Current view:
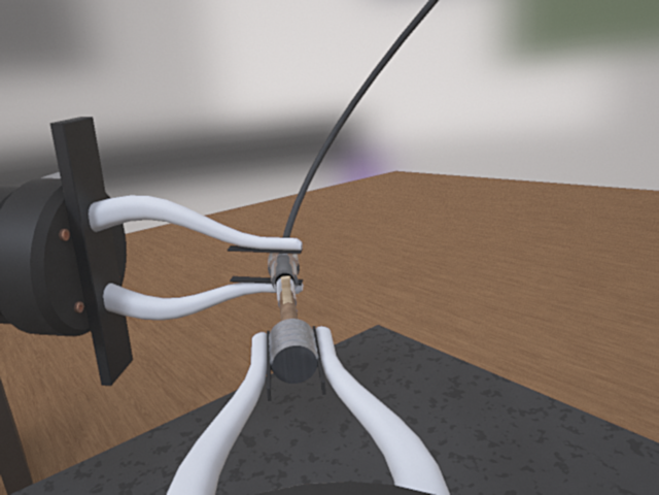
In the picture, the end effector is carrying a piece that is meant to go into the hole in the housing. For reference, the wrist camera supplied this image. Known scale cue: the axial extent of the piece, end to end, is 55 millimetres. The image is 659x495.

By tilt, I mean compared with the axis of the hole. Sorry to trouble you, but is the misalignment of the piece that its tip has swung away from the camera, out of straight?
No
